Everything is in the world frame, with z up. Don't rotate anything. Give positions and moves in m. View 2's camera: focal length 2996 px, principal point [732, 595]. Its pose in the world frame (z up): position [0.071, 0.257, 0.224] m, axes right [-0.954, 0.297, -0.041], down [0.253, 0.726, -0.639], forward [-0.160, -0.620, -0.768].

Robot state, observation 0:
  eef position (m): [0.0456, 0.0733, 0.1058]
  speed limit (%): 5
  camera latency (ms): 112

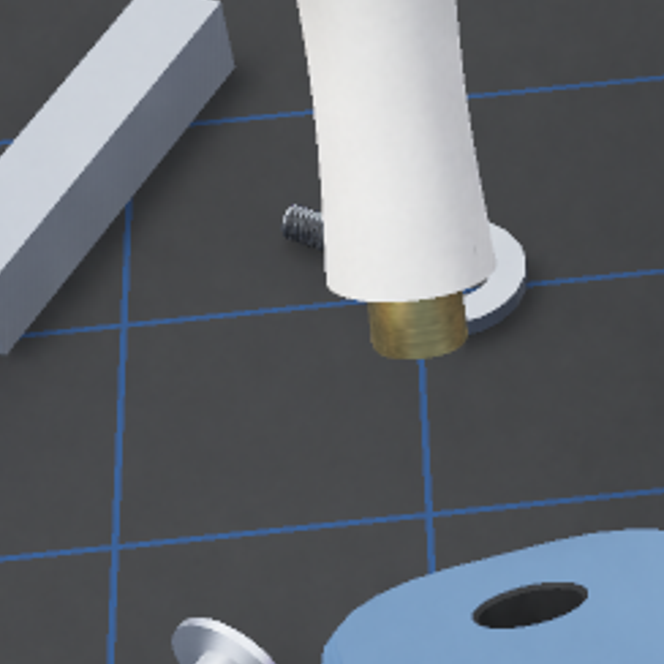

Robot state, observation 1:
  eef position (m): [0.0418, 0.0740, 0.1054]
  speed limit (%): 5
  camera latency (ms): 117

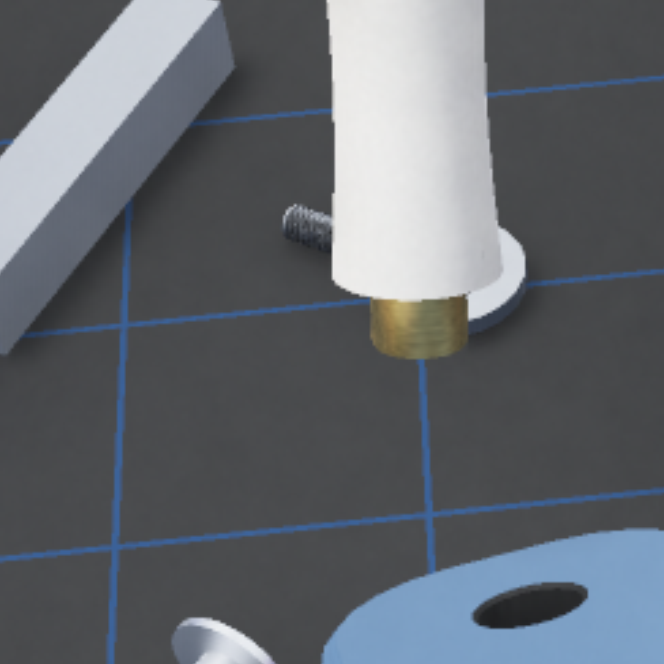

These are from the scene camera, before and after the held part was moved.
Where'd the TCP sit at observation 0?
[0.0456, 0.0733, 0.1058]
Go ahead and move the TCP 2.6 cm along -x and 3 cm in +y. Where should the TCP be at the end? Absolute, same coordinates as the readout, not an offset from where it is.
[0.0158, 0.1040, 0.1054]
